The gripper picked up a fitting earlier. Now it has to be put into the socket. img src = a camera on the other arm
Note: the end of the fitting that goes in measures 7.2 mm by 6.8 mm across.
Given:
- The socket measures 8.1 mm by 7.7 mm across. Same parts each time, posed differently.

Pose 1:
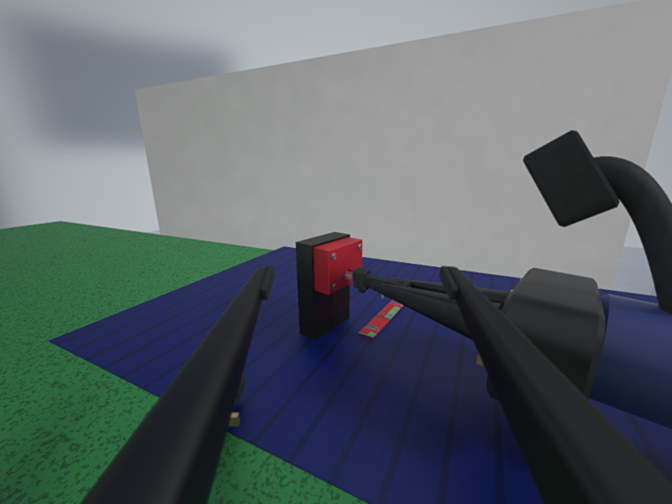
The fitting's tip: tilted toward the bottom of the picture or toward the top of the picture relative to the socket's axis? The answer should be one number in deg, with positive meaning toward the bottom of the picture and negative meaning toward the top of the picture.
1.1
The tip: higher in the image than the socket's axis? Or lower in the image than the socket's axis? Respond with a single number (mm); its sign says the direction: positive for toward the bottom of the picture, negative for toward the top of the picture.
2.2
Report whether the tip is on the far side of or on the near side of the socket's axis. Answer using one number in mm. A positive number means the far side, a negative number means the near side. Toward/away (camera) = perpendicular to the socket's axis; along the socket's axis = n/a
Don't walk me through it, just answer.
-4.7
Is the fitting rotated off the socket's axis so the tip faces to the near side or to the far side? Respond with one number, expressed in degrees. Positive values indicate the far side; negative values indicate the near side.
-2.8

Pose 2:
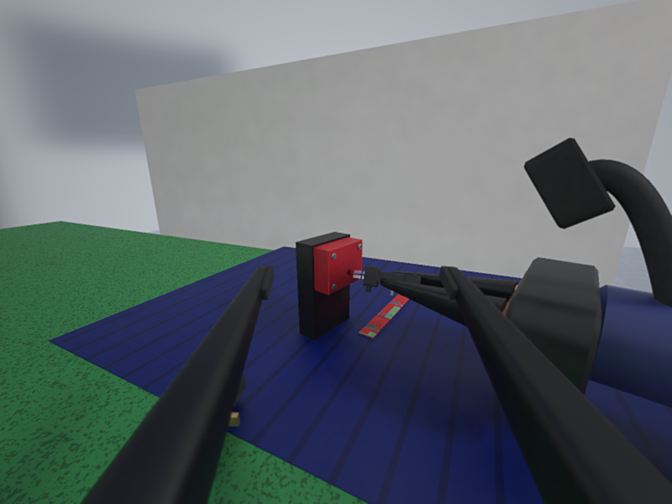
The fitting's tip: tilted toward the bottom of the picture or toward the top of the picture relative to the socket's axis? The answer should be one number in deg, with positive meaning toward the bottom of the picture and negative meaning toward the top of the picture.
7.6
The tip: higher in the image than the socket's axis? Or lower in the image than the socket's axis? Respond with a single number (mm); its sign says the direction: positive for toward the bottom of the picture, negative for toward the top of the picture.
0.2
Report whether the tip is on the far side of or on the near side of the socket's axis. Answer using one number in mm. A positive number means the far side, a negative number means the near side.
3.3
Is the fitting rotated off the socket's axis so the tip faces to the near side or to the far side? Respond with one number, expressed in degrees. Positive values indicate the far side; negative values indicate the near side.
-18.5

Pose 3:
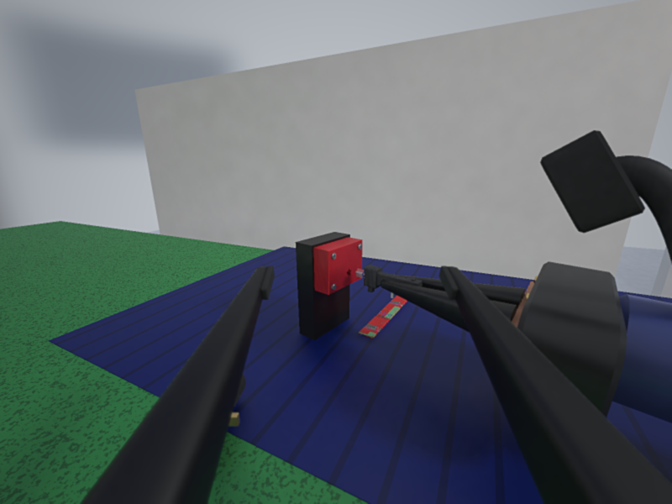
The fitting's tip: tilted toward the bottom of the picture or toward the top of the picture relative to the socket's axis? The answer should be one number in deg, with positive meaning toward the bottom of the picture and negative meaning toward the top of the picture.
-0.2
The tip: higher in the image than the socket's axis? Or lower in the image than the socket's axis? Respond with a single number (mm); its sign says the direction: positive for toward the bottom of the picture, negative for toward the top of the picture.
-2.1
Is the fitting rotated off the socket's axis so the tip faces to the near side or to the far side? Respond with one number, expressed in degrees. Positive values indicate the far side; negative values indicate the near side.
-0.8

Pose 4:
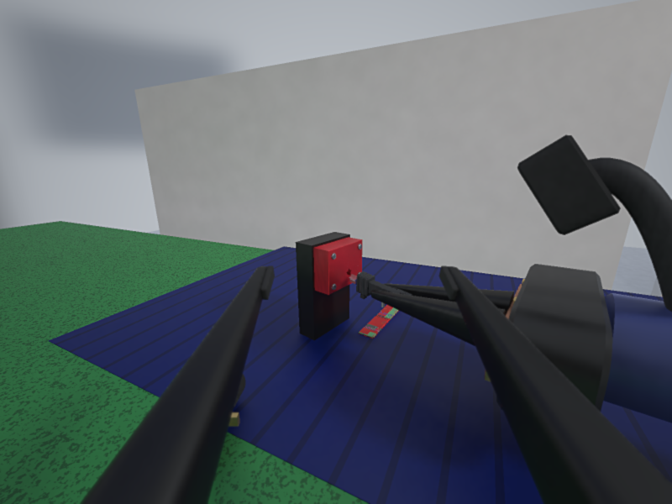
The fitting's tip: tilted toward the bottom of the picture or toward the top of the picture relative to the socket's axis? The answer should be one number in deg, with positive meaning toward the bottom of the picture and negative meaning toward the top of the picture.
-6.7
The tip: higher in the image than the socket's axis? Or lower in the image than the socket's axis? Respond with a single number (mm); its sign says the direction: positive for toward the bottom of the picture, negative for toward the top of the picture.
3.7
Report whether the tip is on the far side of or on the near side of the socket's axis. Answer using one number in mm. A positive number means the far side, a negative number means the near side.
-1.0
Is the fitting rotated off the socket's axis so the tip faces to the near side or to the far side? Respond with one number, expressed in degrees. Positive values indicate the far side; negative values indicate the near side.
1.7

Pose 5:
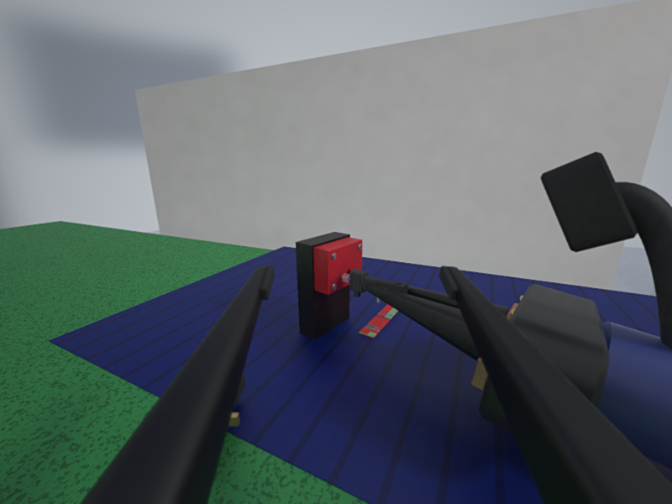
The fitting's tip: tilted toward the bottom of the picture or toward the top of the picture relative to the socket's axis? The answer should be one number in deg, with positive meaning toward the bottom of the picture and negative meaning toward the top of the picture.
1.5
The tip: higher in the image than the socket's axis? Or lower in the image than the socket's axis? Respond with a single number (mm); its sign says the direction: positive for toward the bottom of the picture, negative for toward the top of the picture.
4.9
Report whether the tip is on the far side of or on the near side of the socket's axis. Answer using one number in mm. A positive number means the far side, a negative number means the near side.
-9.8
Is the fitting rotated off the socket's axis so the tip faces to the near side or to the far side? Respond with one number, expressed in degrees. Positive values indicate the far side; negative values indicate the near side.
-0.8
